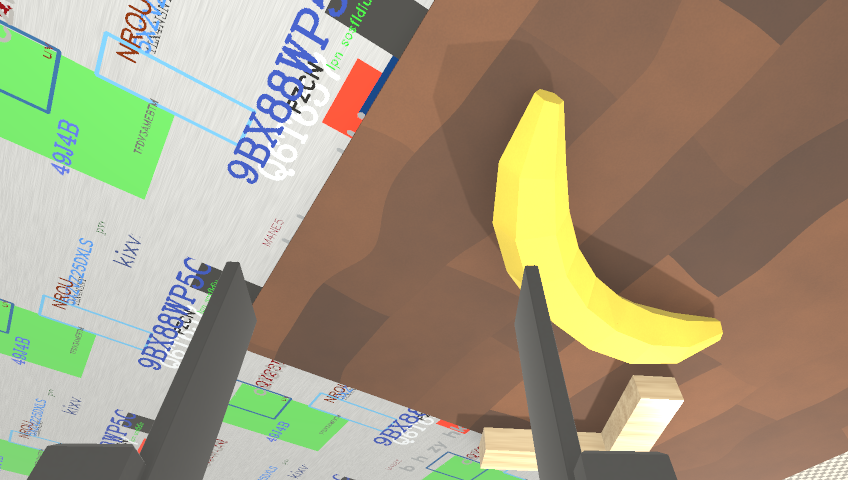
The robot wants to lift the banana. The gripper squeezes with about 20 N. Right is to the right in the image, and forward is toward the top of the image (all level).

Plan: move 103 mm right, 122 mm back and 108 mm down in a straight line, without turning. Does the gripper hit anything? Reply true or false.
true
